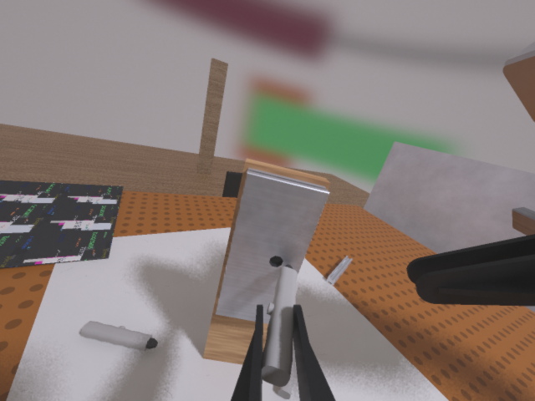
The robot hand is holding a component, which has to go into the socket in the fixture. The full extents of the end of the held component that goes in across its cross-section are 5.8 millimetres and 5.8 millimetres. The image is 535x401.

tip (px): [288, 267]
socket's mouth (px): [276, 261]
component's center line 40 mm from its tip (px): [278, 343]
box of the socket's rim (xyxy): [269, 255, 282, 267]
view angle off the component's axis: 37.1°
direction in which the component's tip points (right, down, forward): [0.17, -0.33, 0.93]
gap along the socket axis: 0.0015 m
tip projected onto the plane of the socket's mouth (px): [288, 265]

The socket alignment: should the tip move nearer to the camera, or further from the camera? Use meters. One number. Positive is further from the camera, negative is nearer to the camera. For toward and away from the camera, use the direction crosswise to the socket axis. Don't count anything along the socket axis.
-0.0028

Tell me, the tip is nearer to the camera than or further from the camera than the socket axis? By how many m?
further, 0.0028 m

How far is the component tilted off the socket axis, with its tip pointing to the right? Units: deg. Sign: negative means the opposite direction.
+9.6
